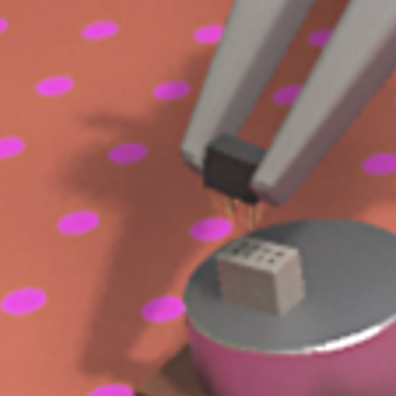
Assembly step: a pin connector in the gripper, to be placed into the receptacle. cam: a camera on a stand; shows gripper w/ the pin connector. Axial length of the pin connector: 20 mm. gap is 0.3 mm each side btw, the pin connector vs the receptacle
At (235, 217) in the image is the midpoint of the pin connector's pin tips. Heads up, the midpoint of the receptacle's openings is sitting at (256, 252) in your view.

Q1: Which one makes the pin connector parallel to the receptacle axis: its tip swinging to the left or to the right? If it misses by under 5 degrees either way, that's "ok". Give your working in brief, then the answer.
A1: Tip at (235, 217)
10 mm back along its center line: (237, 182)
If it were straight, that would be at (230, 182)
The difference has a component of 7.7 px to the right
At about 4.13 px/mm, that's 7.7 / 4.13 = 1.9 mm
Its rear end leans asin(1.9 / 10) = 11° that way, so its tip points to the left
Final answer: right
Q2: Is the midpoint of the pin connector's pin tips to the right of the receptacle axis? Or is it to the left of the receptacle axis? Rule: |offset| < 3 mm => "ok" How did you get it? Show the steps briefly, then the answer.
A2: Tip at (235, 217), receptacle at (256, 252)
Gap along the axis ≈ 9.6 mm
Pushed straight in, it lands at (240, 249)
Its miss has a component of 15.4 px to the left
Scale that way ≈ 4.06 px/mm
Offset = 15.4 / 4.06 = 3.8 mm
Final answer: left
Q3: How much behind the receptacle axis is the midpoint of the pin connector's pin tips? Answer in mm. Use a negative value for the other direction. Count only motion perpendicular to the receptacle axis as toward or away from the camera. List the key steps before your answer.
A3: Tip at (235, 217), receptacle at (256, 252)
Gap along the axis ≈ 9.6 mm
Pushed straight in, it lands at (240, 249)
Its miss has a component of 5.7 px away from the viewer
Scale that way ≈ 2.11 px/mm
Offset = 5.7 / 2.11 = 2.7 mm
Final answer: 2.7
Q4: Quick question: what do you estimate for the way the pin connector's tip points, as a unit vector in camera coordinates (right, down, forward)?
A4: [-0.14, 0.86, 0.50]
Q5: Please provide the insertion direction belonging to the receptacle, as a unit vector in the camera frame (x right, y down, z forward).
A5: [0.05, 0.86, 0.51]
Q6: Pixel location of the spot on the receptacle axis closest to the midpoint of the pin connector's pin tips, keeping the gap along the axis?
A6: (251, 220)
